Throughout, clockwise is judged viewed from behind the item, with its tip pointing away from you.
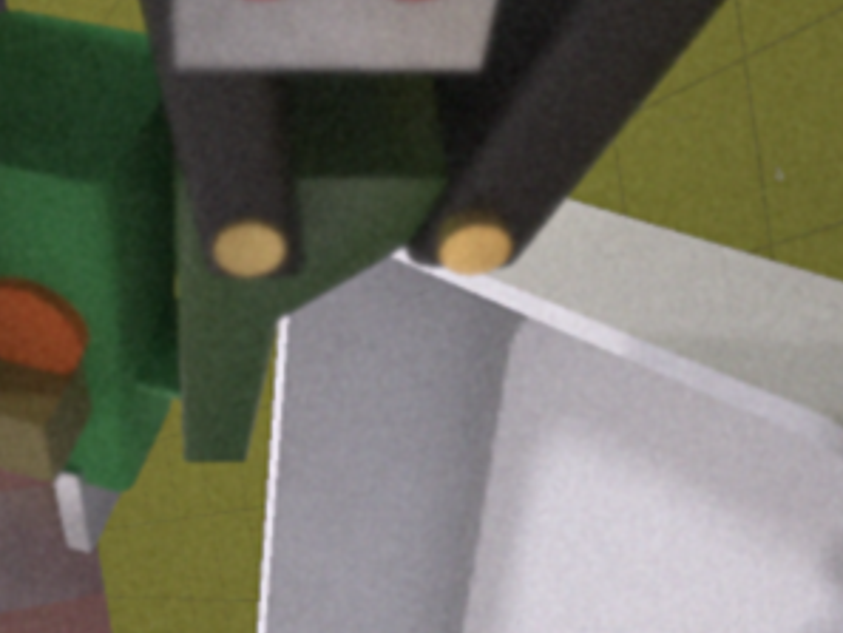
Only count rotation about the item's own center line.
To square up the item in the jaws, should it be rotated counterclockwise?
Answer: Yes

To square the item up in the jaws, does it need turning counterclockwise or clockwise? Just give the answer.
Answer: Counterclockwise

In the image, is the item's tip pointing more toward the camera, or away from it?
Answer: Away
